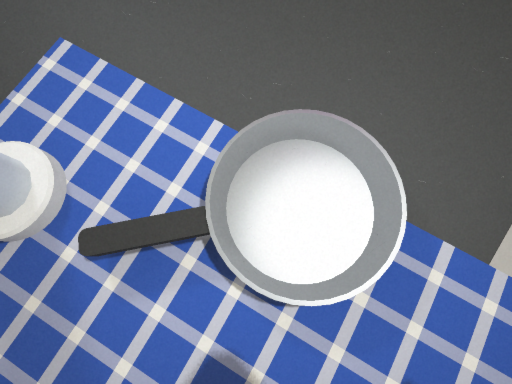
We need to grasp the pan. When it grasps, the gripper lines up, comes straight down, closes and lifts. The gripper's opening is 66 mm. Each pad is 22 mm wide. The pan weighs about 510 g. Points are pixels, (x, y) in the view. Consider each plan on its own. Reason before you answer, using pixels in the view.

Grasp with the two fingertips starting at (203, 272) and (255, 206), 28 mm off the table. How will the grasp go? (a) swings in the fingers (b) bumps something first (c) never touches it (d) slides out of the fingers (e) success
Way in: clear.
The fingers overlap it by 9 mm from their tips.
Width at the pads: 15 mm
Once gripped, the pads press on it about 10° from head-on.
Weight: about 510 g
Center of mass: (292, 206), 70 mm horizontally from the middle of where it's gripped
That's more twist than the pads can resist.
Answer: a

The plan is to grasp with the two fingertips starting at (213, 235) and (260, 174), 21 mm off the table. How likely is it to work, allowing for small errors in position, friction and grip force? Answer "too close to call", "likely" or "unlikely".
Way in: a finger hits the pan at (218, 240).
Answer: unlikely
